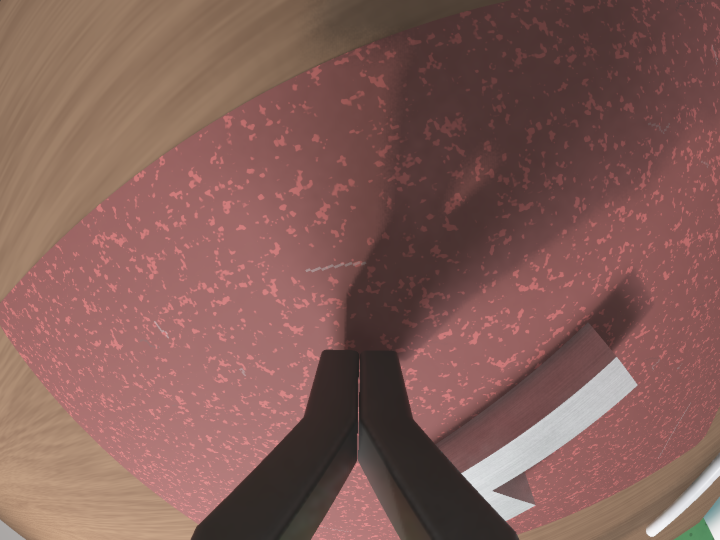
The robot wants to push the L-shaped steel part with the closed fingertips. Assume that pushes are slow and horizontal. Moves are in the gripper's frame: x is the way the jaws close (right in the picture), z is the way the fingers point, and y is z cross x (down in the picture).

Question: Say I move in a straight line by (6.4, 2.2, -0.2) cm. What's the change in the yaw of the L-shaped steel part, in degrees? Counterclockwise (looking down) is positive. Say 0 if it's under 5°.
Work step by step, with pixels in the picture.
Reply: The push goes from (359, 379) to (551, 418).
In the picture, it goes mostly right.
The center of mass is at (506, 455).
The push's line passes above the center of mass.
Pushing right, above the center of mass, turns it clockwise.
Answer: -32

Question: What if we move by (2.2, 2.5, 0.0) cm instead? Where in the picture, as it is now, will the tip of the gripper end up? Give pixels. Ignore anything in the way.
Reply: (427, 430)
